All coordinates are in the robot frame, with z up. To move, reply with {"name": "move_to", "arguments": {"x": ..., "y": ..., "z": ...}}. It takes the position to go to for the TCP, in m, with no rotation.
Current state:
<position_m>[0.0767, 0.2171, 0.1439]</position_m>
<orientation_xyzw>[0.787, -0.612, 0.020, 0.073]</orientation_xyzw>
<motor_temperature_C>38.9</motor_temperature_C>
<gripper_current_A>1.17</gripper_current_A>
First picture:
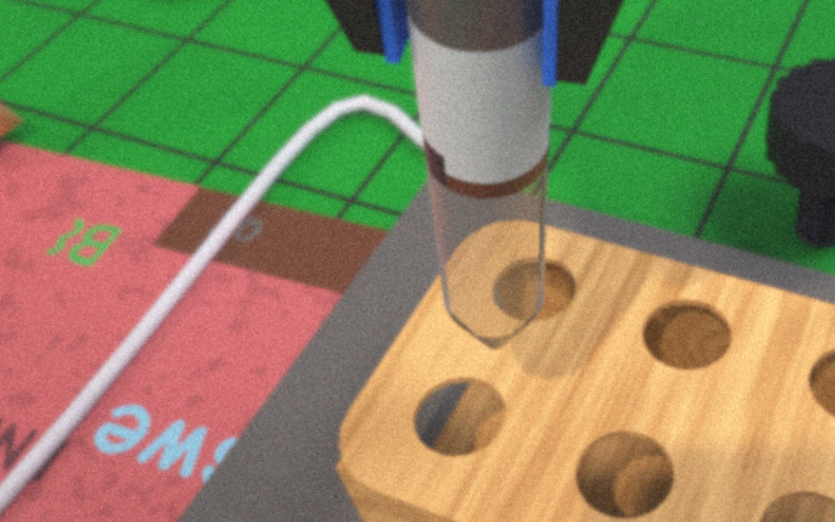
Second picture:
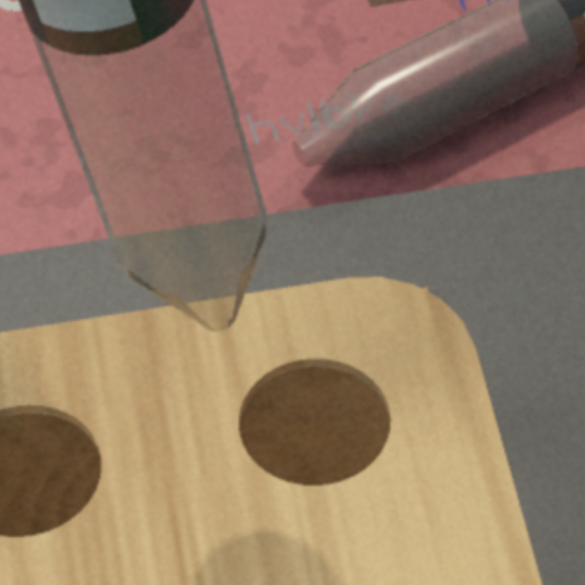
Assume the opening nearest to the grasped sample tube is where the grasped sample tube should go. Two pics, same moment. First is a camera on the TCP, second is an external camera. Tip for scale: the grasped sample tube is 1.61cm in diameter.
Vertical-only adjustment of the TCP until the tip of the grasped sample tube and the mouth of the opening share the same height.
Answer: {"name": "move_to", "arguments": {"x": 0.0767, "y": 0.2171, "z": 0.1169}}
